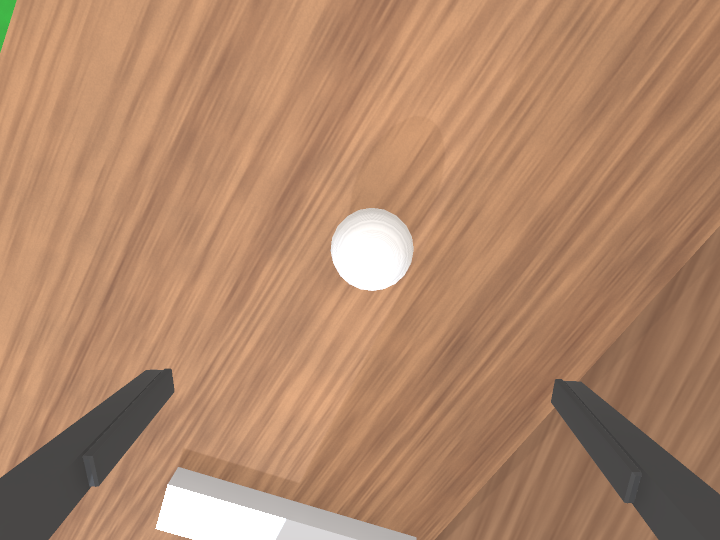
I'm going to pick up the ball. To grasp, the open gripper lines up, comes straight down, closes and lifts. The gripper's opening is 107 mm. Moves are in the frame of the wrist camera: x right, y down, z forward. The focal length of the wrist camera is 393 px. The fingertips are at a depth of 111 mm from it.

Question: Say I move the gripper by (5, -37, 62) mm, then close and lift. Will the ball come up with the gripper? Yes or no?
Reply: Yes

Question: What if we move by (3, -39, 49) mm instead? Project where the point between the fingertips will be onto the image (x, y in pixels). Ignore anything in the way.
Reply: (369, 254)

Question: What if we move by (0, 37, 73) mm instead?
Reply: (361, 418)

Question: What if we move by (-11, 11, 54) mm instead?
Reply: (334, 373)

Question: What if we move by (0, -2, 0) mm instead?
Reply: (362, 378)

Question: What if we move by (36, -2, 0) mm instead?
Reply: (490, 377)

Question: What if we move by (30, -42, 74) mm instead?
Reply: (423, 250)

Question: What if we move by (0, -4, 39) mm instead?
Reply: (361, 344)

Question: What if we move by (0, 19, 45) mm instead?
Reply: (361, 400)
